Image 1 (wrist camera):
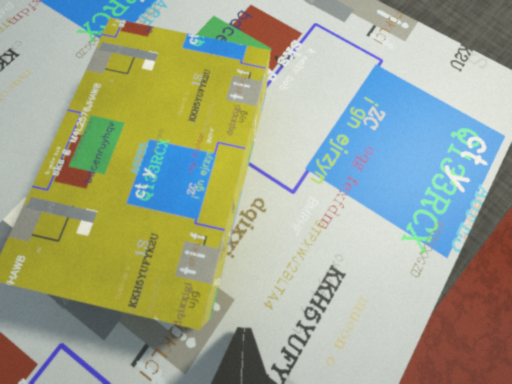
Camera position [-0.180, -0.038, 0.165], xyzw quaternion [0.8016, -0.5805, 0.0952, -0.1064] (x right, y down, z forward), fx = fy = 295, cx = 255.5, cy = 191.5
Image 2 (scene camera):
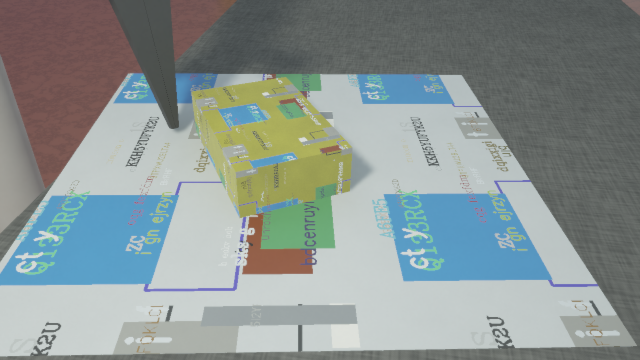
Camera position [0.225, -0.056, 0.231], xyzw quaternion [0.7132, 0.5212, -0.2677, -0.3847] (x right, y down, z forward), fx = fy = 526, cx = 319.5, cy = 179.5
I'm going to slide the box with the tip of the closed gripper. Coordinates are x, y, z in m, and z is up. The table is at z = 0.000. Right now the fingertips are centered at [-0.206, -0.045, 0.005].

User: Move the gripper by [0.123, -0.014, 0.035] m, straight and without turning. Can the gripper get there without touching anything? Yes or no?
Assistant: Yes
